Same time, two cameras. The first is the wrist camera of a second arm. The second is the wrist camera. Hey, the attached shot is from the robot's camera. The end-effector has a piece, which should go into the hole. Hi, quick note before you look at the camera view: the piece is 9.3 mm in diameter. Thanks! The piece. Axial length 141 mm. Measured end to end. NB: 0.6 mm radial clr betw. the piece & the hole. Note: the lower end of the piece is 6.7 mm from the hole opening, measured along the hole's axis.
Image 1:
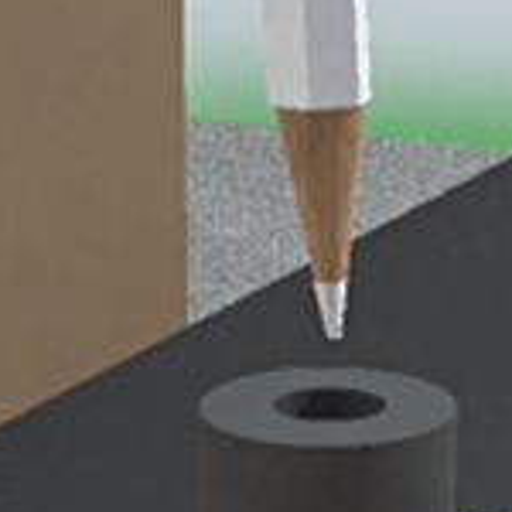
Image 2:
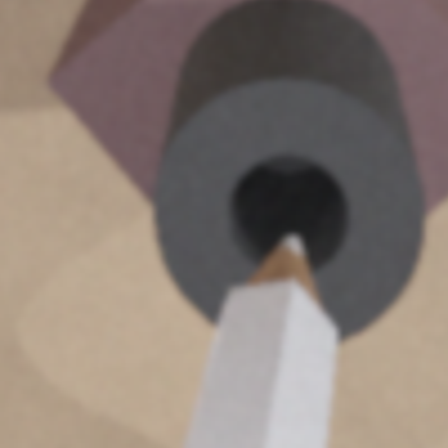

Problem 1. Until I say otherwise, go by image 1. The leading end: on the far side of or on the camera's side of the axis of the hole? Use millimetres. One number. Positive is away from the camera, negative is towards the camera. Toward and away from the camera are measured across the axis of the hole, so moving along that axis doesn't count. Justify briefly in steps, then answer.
Image 1: leading end at (333, 337), hole at (330, 404)
Image 2: leading end at (291, 242), hole at (288, 215)
Let g be the gap along the axis, d the offset away from image 1's camera, and s the offset to the right in image 1
s ≈ 0.3 mm
In image 1 it looks 6.3 mm out along the axis: 0.95 g + 0.31 d = 6.3
In image 2 it looks 2.1 mm out along the axis: 0.29 g - 0.95 d + 0.15 s = 2.1
Solving: g = 6.7 mm, d = -0.1 mm
=> -0.1
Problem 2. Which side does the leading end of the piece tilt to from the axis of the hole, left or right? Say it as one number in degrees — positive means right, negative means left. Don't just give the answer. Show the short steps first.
Leading end at (333, 337)
20 mm back along its center line: (321, 125)
If it were straight, that would be at (335, 125)
The difference has a component of 14.1 px left
At about 11.41 px/mm, that's 14.1 / 11.41 = 1.2 mm
Its tail end leans asin(1.2 / 20) = 3° that way, so its leading end points right
=> +3
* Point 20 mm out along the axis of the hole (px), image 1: (332, 197)
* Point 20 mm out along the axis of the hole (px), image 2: (289, 295)
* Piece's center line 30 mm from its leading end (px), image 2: (265, 381)
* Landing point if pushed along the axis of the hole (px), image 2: (291, 217)
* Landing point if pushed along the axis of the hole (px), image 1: (333, 404)
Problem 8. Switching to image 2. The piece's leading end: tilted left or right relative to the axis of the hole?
Right
